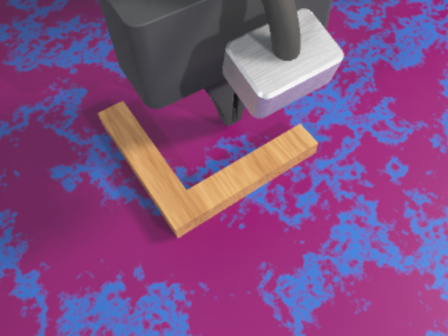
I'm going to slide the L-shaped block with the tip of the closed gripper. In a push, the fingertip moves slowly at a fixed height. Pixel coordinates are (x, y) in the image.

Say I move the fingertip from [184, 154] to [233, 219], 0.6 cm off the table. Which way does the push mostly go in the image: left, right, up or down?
down

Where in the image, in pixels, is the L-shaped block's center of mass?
[197, 167]

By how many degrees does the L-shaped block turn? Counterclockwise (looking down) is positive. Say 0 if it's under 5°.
0
